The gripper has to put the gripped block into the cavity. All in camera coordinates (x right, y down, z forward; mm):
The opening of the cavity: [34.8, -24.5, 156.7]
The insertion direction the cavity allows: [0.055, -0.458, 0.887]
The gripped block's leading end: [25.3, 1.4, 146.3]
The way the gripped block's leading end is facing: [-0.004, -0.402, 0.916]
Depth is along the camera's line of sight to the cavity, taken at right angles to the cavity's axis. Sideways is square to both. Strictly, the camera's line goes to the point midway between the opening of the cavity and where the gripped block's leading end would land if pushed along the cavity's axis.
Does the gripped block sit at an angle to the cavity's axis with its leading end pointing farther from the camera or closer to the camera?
Farther

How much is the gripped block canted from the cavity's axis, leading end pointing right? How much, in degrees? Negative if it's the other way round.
-4

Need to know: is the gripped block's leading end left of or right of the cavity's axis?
Left

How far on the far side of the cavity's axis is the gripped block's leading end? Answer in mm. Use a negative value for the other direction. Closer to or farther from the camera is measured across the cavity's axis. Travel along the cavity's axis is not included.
+14.1
